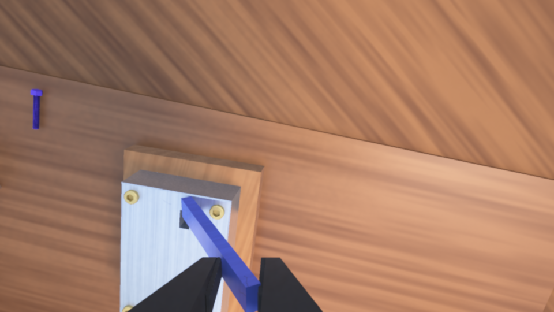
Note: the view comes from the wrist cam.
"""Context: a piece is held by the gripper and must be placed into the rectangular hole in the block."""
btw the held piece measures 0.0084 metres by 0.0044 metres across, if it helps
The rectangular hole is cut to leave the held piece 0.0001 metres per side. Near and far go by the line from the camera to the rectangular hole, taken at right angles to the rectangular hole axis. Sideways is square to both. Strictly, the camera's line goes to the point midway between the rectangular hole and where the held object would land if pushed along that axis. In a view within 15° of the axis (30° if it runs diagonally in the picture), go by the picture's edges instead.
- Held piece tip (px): x=186, y=206
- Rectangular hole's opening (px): x=184, y=219
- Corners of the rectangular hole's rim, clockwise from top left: x=180, y=209, x=190, y=211, x=189, y=229, x=179, y=227
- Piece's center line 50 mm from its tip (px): x=228, y=263
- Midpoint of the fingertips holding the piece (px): x=241, y=266
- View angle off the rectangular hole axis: 32°
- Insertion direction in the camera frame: [0.13, -0.27, 0.95]
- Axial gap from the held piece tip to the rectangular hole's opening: 2 mm
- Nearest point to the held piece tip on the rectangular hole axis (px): x=182, y=222
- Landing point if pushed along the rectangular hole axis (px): x=188, y=204

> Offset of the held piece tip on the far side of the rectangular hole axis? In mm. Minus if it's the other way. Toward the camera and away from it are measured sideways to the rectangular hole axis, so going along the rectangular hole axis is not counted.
-7

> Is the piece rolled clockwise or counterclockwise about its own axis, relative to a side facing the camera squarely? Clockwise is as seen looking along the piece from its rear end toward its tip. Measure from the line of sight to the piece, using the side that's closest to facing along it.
Clockwise

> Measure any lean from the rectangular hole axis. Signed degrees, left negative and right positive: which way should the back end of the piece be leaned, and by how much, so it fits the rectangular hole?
-26°

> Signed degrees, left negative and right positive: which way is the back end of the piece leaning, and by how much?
+26°
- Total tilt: 35°
